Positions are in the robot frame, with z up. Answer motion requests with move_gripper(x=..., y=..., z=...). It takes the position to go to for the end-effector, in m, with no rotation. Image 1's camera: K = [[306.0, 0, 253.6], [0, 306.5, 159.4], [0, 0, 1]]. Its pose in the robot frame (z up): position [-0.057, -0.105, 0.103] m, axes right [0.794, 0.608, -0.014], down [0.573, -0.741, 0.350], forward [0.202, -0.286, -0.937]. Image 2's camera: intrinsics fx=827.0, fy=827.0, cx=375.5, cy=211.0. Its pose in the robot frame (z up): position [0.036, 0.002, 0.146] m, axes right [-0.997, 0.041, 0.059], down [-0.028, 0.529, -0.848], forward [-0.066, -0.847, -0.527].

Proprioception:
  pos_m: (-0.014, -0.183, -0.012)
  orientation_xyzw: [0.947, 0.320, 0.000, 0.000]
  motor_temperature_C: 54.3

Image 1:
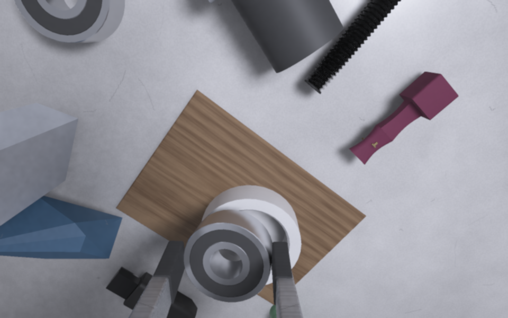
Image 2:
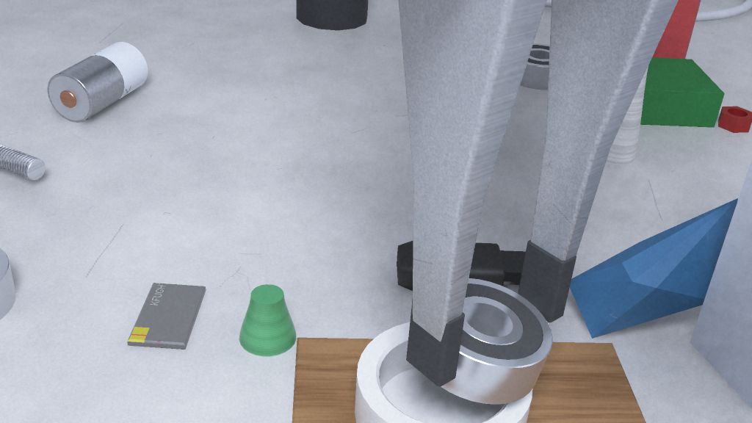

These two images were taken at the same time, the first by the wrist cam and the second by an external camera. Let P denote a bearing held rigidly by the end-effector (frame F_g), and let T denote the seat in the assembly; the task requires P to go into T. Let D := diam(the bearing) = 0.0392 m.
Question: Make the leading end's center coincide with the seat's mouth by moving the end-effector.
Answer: move_gripper(x=-0.006, y=-0.182, z=-0.019)
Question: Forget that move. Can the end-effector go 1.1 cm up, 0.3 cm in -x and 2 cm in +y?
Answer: move_gripper(x=-0.017, y=-0.163, z=-0.001)
